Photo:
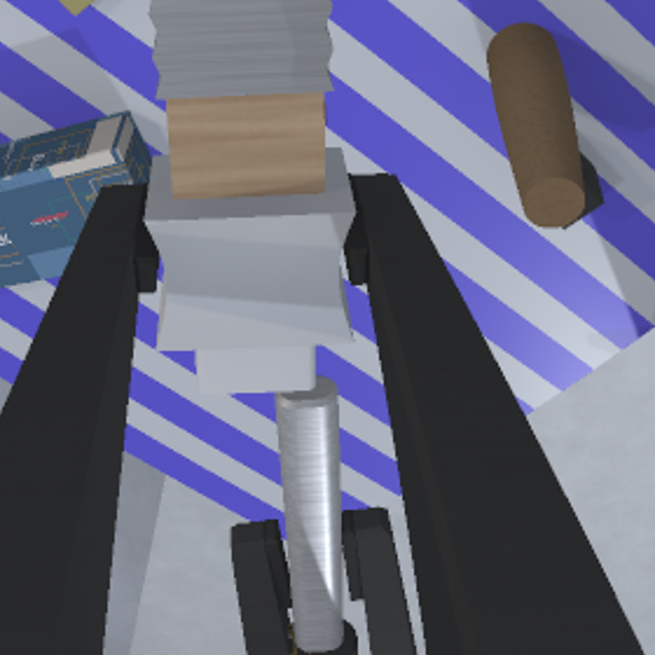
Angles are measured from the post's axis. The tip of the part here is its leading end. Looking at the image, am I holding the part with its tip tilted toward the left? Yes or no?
Yes
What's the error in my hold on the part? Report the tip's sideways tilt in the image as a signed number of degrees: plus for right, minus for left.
-3°
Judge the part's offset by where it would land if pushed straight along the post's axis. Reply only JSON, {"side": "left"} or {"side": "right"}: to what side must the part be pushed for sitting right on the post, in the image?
{"side": "right"}
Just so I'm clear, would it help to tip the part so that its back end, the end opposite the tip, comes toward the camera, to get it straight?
Yes
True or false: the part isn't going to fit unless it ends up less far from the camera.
True
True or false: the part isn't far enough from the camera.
False
